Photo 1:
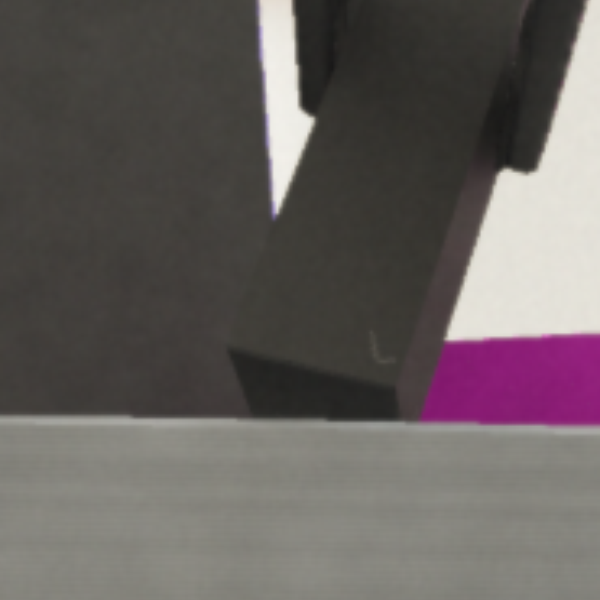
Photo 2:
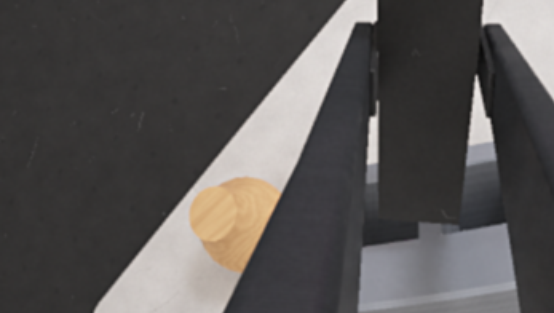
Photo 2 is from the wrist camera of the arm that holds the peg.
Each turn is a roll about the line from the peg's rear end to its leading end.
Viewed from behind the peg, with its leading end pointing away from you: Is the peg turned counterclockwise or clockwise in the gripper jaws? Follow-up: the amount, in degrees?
5.3° clockwise
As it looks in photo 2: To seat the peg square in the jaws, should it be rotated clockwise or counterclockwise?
counterclockwise
